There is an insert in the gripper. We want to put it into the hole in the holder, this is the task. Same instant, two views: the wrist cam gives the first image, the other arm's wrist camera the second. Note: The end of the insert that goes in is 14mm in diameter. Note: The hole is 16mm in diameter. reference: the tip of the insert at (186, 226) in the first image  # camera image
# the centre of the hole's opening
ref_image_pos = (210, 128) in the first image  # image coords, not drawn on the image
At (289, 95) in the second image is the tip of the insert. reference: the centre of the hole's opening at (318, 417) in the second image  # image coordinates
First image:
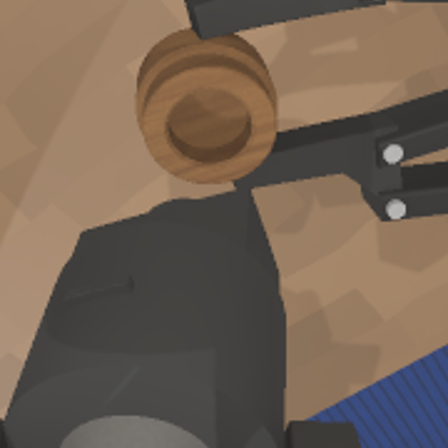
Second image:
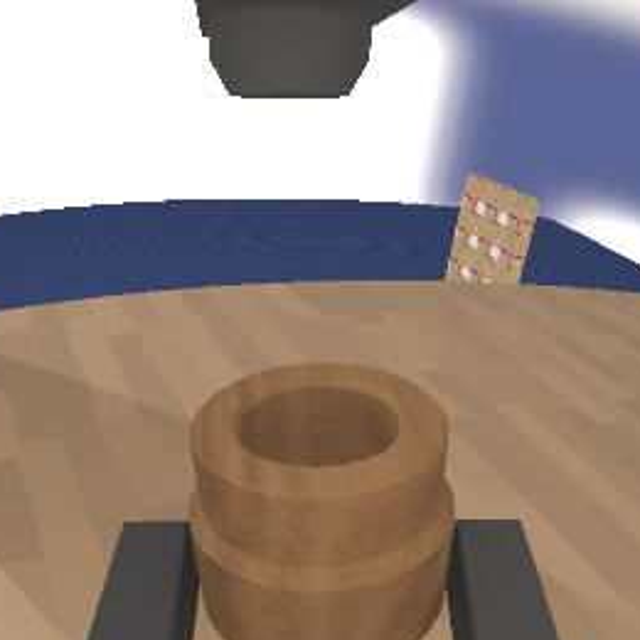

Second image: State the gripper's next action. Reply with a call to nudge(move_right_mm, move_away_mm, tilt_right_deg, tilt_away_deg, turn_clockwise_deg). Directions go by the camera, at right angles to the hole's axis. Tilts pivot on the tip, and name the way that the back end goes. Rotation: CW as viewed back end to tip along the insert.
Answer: nudge(1.6, -6.4, -3, -7, 0)
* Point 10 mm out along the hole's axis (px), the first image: (214, 151)
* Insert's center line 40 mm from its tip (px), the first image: (151, 404)
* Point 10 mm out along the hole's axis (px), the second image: (315, 324)
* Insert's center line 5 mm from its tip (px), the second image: (289, 43)
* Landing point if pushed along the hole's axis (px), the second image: (301, 388)
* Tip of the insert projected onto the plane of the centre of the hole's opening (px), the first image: (180, 143)
